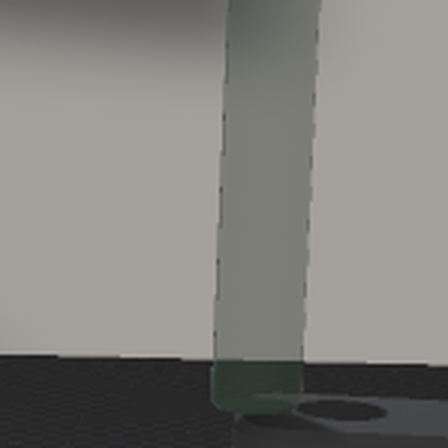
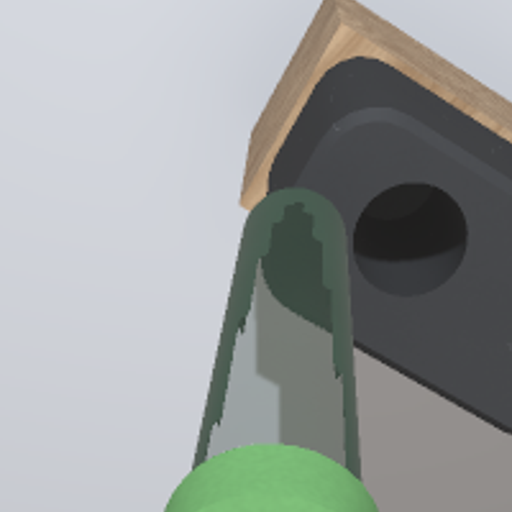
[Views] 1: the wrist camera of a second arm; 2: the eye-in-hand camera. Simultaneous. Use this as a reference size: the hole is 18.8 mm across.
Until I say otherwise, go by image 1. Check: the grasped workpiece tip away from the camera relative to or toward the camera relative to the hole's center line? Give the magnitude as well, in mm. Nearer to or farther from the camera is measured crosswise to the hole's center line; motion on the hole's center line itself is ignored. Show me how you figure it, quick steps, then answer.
Image 1: leading end at (256, 406), hole at (341, 410)
Image 2: leading end at (294, 239), hole at (410, 241)
Let g be the gap along the axis, d the offset away from image 1's camera, and s the offset to the right in image 1
s ≈ -16.8 mm
In image 1 it looks -0.2 mm out along the axis: 0.98 g + 0.21 d + 0.01 s = -0.2
In image 2 it looks -17.7 mm across the axis (right is positive): 0.78 d + 0.63 s = -17.7
Solving: g = 1.9 mm, d = -9.1 mm
=> toward, 9.1 mm
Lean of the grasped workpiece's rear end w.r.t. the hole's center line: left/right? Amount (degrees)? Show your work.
Leading end at (256, 406)
50 mm back along its center line: (267, 145)
If it were straight, that would be at (272, 145)
The difference has a component of 4.9 px left
At about 5.35 px/mm, that's 4.9 / 5.35 = 0.9 mm
Its rear end leans asin(0.9 / 50) = 1° that way, so its leading end points right
=> left, 1°
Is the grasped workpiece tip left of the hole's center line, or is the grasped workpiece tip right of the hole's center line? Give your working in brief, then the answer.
Leading end at (256, 406), hole at (341, 410)
Gap along the axis ≈ 1.9 mm
Pushed straight in, it lands at (255, 415)
Its miss has a component of 85.8 px left
Scale that way ≈ 5.12 px/mm
Offset = 85.8 / 5.12 = 16.8 mm
=> left
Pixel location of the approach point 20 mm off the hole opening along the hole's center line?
(348, 311)
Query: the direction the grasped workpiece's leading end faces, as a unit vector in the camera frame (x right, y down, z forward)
[-0.06, 0.99, 0.09]
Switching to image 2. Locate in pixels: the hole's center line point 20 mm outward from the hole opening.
(421, 281)
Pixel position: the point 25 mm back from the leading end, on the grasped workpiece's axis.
(290, 290)
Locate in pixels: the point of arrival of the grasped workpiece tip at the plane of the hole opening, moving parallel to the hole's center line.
(294, 236)
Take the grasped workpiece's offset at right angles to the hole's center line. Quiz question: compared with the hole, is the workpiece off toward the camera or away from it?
Toward it
